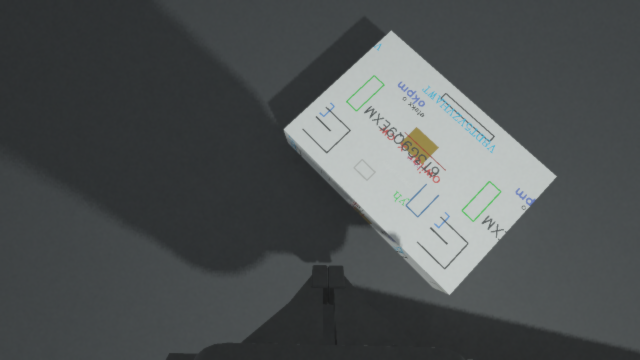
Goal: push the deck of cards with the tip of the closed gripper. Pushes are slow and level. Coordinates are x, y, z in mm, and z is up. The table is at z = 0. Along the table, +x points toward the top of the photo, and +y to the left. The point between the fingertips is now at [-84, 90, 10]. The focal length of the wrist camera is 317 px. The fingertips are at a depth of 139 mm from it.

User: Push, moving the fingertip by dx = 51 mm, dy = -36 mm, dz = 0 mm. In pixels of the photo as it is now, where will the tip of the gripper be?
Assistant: [405, 159]

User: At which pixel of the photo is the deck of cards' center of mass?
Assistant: [411, 158]

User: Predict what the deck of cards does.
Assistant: It slides along with almost no turn.

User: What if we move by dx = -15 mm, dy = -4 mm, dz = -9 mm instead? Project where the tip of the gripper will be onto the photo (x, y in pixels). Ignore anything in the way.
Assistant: [336, 305]
